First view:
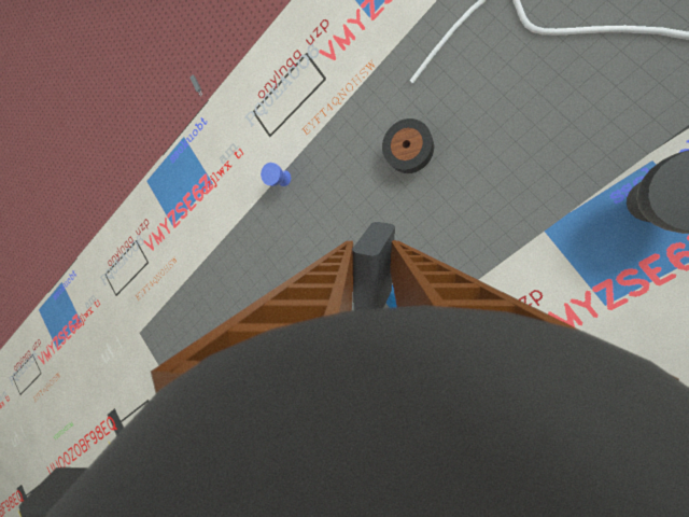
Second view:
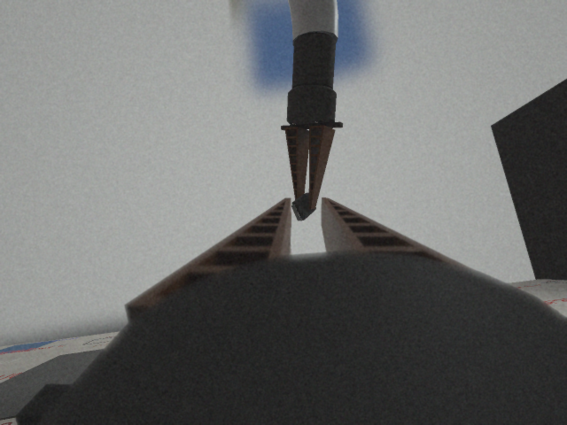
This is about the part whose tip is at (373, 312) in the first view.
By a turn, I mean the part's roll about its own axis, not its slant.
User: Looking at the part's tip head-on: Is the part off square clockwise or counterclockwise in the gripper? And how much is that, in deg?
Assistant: Counterclockwise, 20 degrees

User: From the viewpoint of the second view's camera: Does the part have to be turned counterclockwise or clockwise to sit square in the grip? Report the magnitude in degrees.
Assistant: Clockwise, 20 degrees

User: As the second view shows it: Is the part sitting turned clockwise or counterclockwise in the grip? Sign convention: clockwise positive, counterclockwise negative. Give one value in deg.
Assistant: -20

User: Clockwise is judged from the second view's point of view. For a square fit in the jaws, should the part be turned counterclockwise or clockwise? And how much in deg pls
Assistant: Clockwise, 20 degrees
